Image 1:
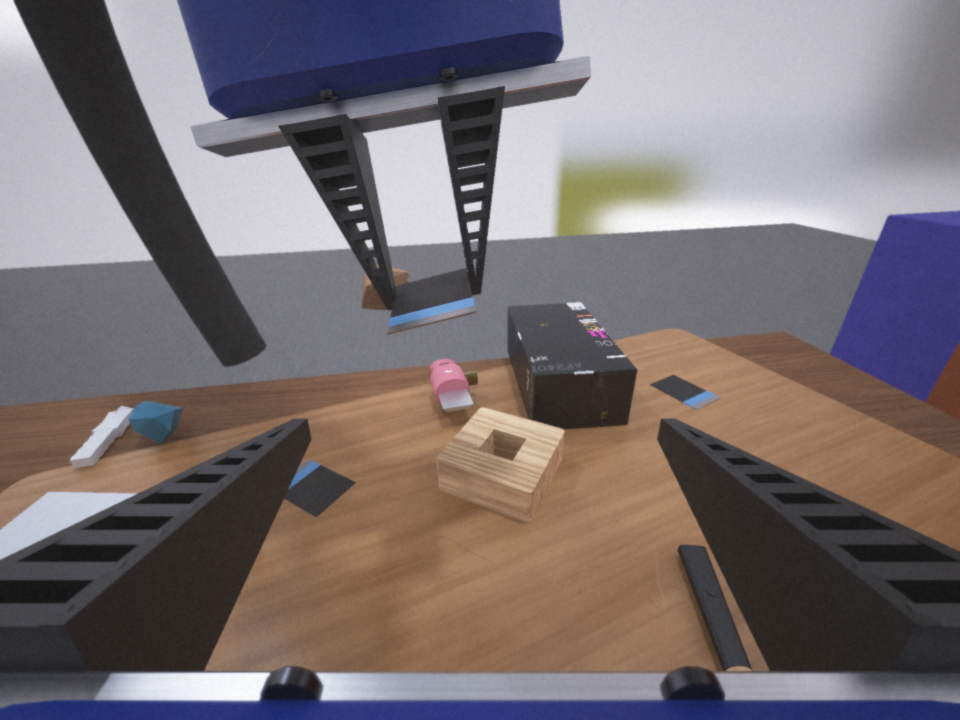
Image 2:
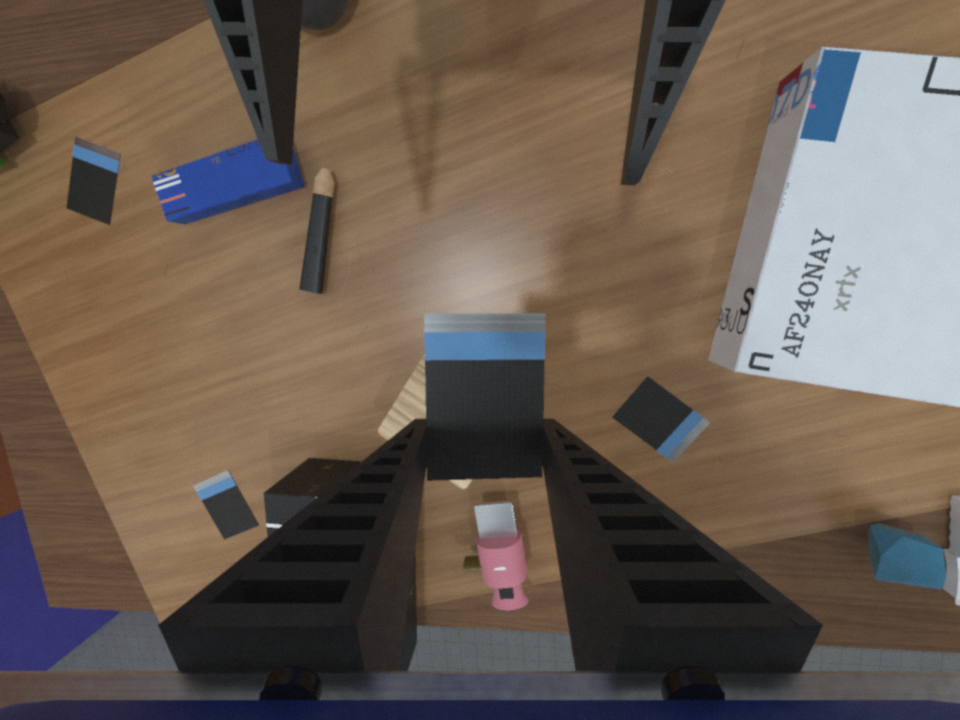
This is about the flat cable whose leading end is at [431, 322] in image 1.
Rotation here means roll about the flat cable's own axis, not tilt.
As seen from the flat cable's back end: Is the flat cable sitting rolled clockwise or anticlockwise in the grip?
Clockwise
